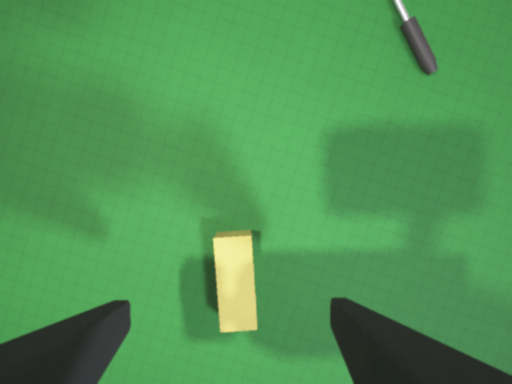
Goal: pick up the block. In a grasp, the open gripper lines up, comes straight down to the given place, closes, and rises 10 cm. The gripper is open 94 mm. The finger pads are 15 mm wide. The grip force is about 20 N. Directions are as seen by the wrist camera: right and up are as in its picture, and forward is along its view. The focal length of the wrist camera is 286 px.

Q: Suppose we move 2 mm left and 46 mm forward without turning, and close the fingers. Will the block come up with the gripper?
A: Yes
